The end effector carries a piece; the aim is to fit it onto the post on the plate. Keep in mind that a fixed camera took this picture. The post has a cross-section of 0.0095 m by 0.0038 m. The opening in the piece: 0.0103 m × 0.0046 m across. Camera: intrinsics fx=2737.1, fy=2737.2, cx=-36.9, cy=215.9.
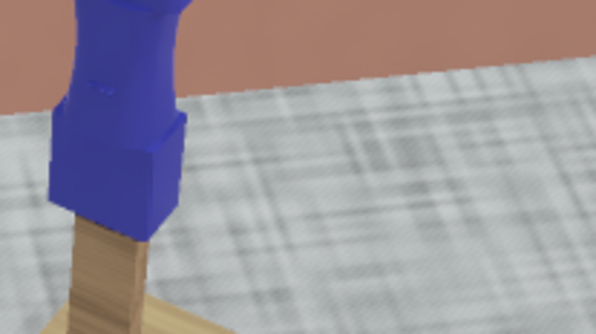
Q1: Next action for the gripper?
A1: It's lined up and straight, so slide it straight on.
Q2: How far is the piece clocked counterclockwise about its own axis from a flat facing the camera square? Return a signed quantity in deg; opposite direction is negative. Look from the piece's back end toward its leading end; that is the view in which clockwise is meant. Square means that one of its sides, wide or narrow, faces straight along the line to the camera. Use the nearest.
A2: -26
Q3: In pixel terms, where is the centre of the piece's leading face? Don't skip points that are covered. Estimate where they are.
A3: [112, 203]
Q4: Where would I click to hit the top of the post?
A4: [112, 220]
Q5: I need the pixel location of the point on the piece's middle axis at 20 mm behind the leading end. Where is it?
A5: [122, 85]
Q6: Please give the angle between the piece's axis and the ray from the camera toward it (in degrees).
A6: 47
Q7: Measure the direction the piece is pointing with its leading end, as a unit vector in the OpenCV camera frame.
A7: [-0.02, 0.73, 0.68]
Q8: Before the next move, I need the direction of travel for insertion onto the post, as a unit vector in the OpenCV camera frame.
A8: [-0.02, 0.73, 0.68]
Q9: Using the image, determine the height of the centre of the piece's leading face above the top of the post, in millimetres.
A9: 3.1
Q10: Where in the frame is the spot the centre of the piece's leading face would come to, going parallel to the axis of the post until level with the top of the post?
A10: [111, 220]
